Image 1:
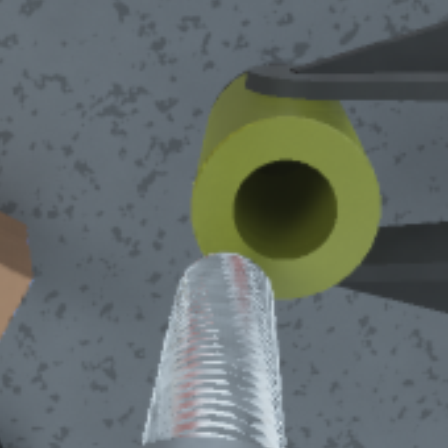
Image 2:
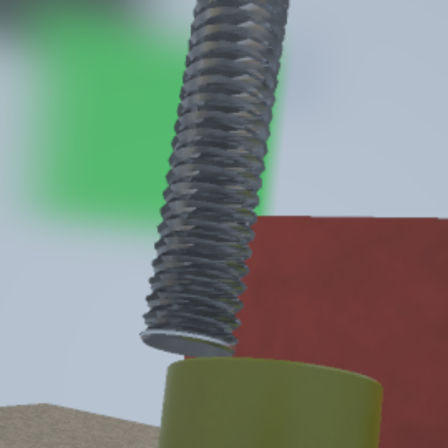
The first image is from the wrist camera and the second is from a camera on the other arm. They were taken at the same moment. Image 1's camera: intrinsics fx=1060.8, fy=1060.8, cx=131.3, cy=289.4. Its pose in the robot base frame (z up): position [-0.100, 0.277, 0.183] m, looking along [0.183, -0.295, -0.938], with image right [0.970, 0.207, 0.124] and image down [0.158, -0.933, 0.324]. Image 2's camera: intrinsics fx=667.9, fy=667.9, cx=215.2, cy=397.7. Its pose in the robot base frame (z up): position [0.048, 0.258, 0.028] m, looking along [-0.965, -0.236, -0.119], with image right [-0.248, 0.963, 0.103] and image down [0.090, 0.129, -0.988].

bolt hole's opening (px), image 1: (284, 210)
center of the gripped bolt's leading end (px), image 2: (187, 348)
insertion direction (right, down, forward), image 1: [0.11, -0.33, 0.94]
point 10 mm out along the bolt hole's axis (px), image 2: (280, 310)
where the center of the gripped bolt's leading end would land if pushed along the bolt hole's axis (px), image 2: (184, 377)
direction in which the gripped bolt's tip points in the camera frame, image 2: [-0.15, 0.98, -0.11]
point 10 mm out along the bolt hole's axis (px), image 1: (286, 227)
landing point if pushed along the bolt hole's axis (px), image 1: (224, 287)
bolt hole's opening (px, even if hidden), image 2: (273, 378)
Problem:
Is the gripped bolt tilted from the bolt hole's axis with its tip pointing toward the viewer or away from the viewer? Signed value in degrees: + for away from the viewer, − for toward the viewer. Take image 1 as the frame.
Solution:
3
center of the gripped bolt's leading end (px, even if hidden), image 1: (224, 296)
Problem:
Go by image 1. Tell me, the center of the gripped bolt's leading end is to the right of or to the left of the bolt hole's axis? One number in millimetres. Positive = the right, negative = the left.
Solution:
-10
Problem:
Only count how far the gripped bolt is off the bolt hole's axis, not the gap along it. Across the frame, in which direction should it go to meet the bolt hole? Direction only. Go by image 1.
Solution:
right
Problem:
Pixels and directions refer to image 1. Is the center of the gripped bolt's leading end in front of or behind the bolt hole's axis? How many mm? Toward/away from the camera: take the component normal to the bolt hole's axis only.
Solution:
behind, 13 mm
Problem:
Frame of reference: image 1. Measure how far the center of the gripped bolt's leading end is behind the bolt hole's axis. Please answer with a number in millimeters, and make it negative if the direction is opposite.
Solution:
13
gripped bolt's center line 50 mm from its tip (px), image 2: (234, 56)
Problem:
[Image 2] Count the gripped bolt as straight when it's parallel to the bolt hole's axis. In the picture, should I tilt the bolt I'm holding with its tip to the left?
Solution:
No
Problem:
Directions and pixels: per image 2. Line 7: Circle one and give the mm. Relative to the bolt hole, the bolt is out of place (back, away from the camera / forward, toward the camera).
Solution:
Back, away from the camera, 10 mm
